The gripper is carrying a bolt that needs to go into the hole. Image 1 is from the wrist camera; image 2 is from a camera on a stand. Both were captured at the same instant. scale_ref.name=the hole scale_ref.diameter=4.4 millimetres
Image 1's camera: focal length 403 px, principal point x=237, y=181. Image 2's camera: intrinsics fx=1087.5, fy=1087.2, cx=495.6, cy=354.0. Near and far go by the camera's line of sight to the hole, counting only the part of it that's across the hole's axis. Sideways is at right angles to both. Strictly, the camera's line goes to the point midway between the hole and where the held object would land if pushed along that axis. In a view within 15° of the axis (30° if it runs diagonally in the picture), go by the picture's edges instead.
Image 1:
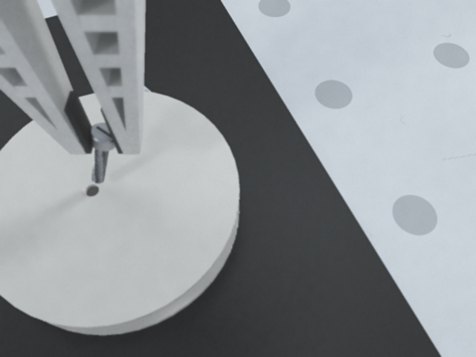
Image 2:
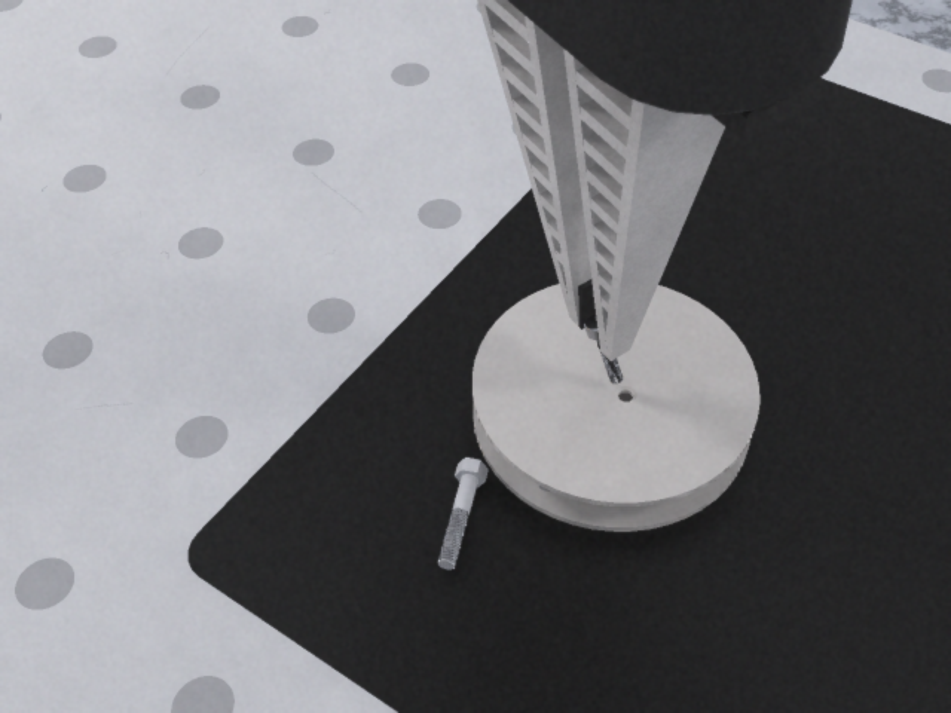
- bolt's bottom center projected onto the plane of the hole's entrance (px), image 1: x=101, y=185
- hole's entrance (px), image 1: x=91, y=189
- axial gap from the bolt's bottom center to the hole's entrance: 4 mm
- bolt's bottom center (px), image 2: x=616, y=379
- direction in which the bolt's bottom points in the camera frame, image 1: [-0.34, 0.58, 0.74]
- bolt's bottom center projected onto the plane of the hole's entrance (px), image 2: x=615, y=388
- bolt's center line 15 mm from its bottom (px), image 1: x=102, y=148
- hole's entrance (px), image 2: x=626, y=394
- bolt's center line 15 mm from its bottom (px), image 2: x=603, y=340
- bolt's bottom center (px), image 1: x=97, y=179
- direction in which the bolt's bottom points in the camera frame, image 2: [0.31, 0.75, 0.58]
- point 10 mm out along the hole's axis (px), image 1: x=80, y=173
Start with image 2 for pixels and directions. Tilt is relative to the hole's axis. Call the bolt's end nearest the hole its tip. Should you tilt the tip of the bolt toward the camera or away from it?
away
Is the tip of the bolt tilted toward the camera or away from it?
toward
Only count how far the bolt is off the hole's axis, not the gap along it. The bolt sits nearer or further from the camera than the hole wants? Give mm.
Further, 1 mm.
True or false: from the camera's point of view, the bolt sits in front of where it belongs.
False
